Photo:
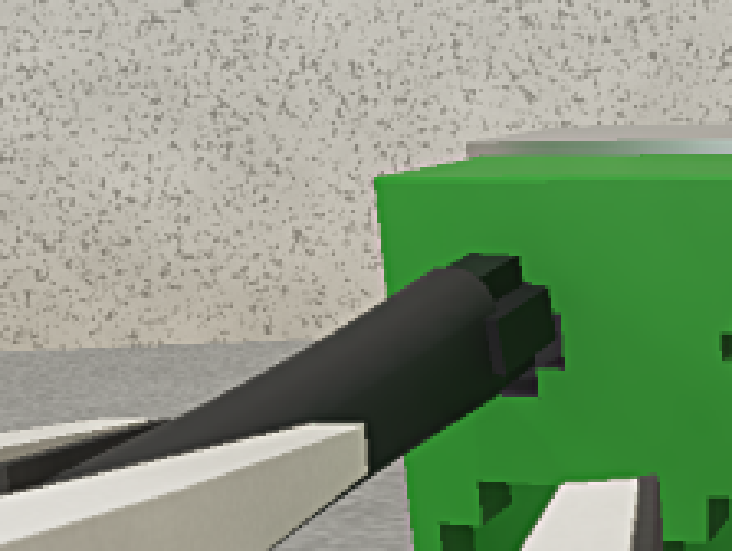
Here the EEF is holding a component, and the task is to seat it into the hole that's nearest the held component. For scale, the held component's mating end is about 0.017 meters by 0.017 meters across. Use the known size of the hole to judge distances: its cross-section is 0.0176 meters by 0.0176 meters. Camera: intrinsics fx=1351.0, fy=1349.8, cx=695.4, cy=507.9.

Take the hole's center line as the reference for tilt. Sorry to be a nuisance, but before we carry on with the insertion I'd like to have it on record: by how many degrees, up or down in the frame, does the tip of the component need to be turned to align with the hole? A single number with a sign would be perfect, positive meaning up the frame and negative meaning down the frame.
-5°
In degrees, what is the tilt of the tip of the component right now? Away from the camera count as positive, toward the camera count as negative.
-12°
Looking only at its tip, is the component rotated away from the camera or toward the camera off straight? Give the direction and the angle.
Toward the camera, 12°
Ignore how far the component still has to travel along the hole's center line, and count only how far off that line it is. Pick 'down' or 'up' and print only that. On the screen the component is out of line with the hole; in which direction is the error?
up
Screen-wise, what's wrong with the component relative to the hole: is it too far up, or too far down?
It's too far up on the screen.
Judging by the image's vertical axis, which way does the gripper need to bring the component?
Down
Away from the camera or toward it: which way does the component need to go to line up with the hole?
away
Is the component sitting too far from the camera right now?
No
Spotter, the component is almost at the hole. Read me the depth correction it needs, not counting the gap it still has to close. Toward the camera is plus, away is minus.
-3.3 mm
